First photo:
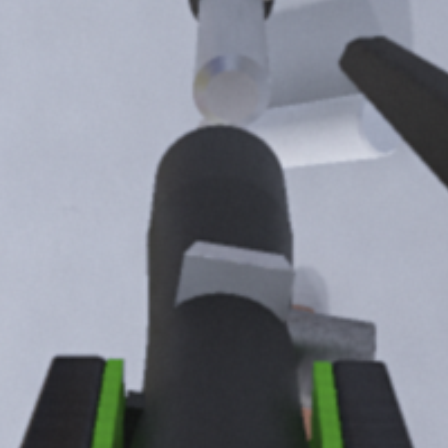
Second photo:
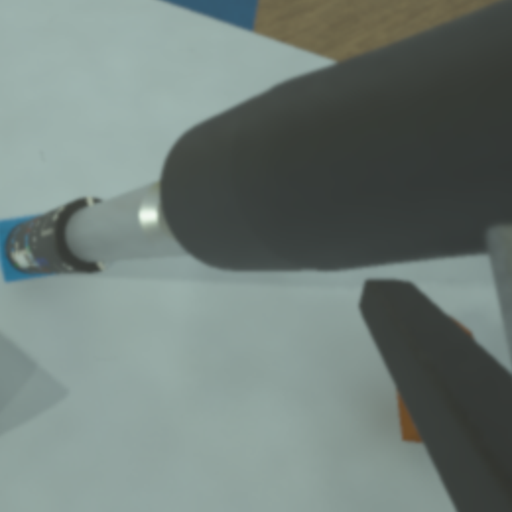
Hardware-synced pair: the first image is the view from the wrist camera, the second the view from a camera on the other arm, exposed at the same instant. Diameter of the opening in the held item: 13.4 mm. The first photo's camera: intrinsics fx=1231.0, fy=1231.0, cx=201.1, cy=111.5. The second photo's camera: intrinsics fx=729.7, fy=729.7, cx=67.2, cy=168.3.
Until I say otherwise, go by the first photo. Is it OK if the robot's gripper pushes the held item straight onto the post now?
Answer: Not yet. Shift the held item 1.7 mm right and 3.8 mm closer to the camera. Then guide it straight on.
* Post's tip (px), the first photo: (231,95)
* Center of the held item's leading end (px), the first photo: (219,185)
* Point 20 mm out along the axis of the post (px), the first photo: (232,143)
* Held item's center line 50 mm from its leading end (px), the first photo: (220,378)
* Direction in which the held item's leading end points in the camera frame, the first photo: [0.01, -0.34, 0.94]
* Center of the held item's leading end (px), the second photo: (231,193)
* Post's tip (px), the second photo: (183,214)
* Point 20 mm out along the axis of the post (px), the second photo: (240,202)
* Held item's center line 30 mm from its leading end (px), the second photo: (401,153)
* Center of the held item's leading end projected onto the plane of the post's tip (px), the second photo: (157,211)
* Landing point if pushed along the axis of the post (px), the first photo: (220,118)
